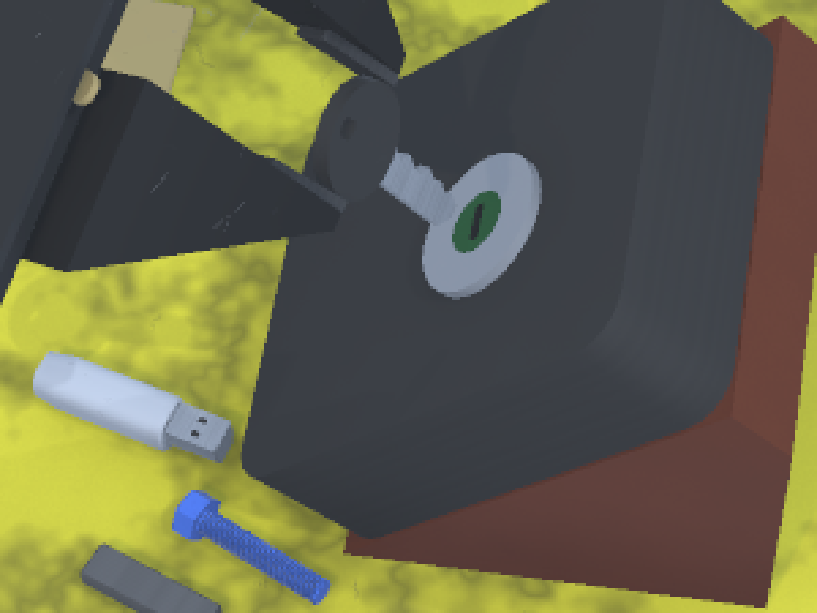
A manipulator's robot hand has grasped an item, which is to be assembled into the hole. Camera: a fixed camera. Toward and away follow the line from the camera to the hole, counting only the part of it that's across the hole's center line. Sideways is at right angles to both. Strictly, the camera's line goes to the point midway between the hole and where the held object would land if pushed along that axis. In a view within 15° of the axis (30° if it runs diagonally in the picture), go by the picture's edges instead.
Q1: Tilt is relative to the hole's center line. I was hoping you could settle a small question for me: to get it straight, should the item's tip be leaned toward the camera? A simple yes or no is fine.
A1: Yes

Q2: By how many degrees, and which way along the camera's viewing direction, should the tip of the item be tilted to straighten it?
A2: 29° toward the camera

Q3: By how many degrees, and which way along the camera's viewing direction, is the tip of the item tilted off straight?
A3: 29° away from the camera

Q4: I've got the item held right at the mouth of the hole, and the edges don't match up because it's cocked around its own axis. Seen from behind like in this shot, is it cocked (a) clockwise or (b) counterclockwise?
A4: a

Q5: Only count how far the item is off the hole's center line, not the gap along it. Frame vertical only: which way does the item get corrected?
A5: Toward the top

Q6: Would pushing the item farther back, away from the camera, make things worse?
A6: No

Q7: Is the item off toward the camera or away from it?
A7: toward

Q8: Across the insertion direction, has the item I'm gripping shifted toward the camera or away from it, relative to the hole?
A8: It has shifted toward the camera.
